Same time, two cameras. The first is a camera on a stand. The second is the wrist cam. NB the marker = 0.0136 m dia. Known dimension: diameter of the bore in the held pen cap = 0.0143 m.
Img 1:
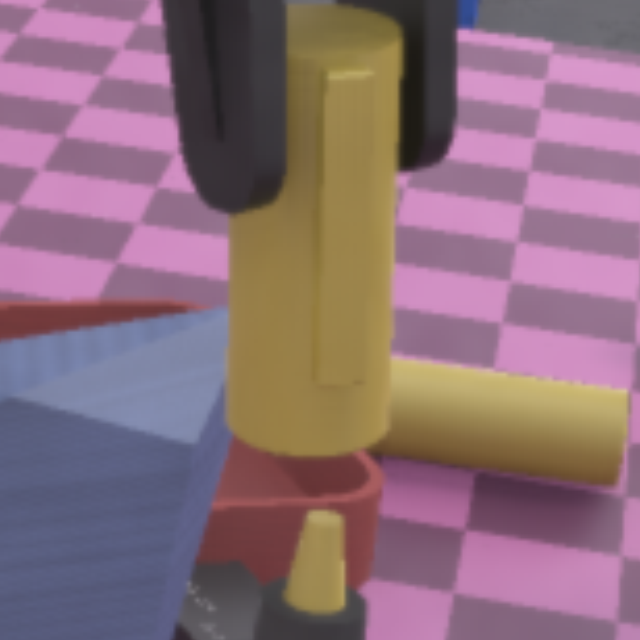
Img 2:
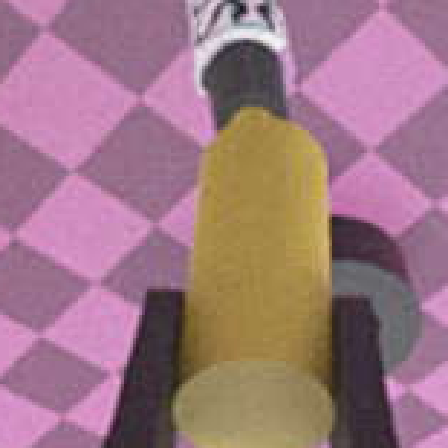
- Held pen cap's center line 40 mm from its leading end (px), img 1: [314, 86]
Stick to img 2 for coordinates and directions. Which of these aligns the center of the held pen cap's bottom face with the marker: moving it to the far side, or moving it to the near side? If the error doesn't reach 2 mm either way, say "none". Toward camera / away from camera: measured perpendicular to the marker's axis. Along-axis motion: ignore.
Far side
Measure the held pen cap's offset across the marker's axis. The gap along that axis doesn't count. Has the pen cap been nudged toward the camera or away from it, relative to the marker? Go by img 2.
Toward it
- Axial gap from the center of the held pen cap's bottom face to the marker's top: 0.94 cm
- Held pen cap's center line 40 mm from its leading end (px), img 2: [255, 374]
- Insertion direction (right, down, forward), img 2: [-0.08, -0.76, 0.64]
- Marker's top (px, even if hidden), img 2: [257, 162]
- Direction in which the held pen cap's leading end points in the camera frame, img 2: [0.03, -0.76, 0.65]
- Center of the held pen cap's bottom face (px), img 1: [307, 423]
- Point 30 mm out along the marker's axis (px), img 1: [359, 266]
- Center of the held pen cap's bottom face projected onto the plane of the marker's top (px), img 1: [297, 499]
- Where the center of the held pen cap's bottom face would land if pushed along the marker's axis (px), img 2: [257, 133]
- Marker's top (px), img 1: [325, 518]
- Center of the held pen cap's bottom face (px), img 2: [263, 171]
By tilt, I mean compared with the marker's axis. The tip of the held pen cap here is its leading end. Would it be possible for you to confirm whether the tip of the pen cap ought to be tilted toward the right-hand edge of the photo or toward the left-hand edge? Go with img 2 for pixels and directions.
It ought to be tilted toward the left-hand edge.
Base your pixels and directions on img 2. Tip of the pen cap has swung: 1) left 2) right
2
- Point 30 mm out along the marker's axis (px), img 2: [277, 295]
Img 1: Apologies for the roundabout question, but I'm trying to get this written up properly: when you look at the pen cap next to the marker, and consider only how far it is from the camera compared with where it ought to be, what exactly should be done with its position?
Move it closer to the camera
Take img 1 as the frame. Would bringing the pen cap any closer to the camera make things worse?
No
